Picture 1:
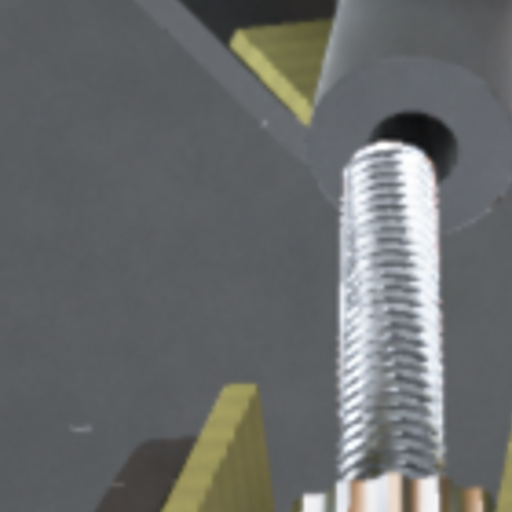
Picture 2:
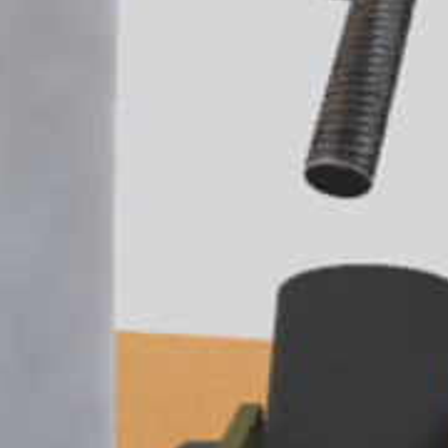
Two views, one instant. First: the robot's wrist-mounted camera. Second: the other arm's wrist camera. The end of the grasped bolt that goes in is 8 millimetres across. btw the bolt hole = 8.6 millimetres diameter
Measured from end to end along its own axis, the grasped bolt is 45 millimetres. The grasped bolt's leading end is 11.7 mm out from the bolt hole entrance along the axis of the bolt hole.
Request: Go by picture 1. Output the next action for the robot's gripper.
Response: Tilt the grasped bolt's back end 6° to the left and 9° nearer to the camera, pivoting on its leading end. Move the grasped bolt 0.18 cm to the right and 0.47 cm further from the camera. Then guide it straight in.
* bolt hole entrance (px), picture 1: (412, 150)
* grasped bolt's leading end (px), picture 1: (389, 173)
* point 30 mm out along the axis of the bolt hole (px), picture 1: (383, 353)
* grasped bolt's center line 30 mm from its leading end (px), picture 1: (390, 452)
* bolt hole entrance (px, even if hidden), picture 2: (372, 292)
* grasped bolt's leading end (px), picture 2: (337, 182)
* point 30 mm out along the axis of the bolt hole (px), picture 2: (386, 48)
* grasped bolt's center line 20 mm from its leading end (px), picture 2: (373, 39)
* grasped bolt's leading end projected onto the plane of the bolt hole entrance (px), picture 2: (329, 285)
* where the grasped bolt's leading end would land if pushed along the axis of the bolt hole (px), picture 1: (400, 105)

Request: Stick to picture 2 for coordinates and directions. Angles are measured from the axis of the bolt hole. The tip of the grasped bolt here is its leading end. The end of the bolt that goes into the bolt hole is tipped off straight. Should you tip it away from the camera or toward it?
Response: away

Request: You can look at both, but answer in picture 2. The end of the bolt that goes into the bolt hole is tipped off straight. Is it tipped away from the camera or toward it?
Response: toward
